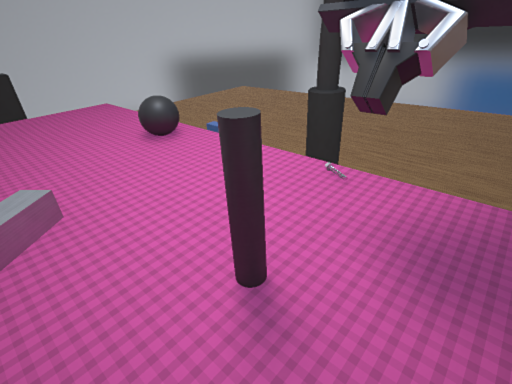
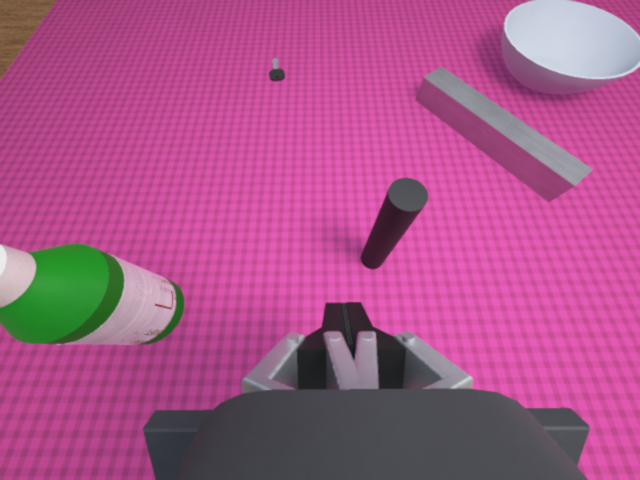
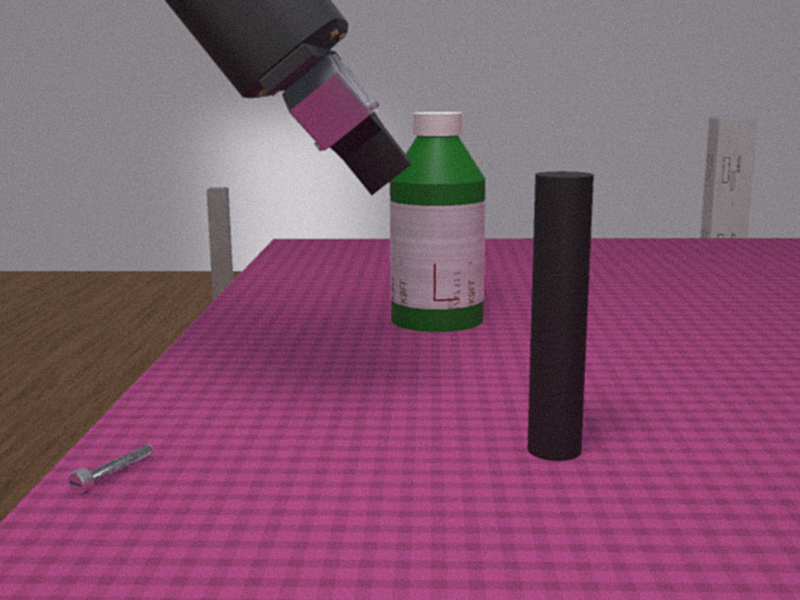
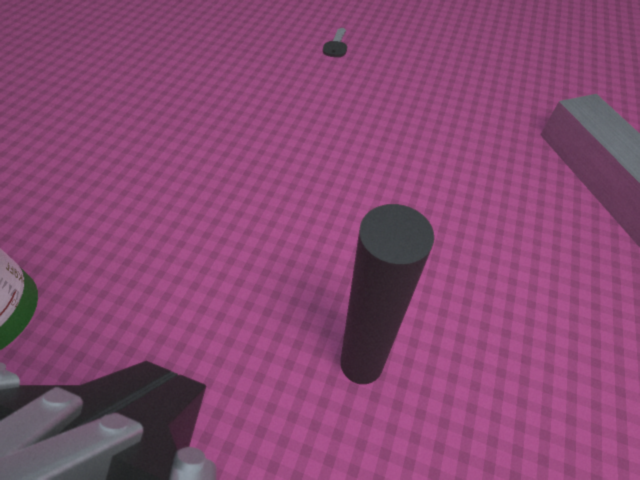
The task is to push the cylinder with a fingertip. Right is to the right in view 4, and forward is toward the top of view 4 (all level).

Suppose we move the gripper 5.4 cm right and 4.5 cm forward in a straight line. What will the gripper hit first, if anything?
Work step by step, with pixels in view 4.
Path of the gripper's tip: (163, 413) to (369, 260)
Height above the table: 11.1 cm to 11.1 cm
After 5.9 cm, a finger hits the cylinder at (381, 259).
Answer: The cylinder
